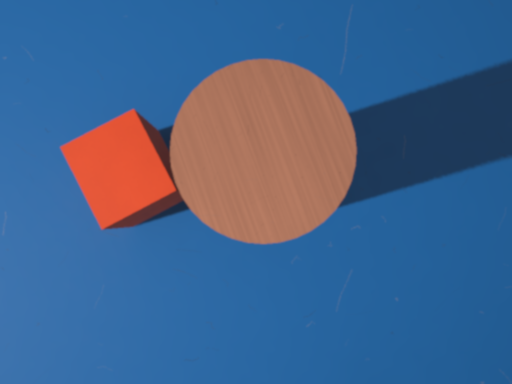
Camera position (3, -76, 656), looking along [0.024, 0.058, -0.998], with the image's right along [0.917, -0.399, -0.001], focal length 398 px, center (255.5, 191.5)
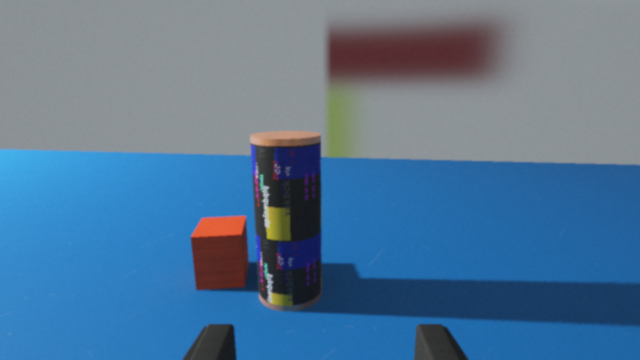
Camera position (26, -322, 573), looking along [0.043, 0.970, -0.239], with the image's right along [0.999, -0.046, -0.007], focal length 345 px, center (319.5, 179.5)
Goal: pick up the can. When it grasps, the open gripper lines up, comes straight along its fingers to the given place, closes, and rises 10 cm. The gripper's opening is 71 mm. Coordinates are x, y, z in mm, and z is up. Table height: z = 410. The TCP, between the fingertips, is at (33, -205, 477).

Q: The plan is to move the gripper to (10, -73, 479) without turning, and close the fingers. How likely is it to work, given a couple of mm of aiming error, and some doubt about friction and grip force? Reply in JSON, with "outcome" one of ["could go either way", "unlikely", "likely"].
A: {"outcome": "could go either way"}
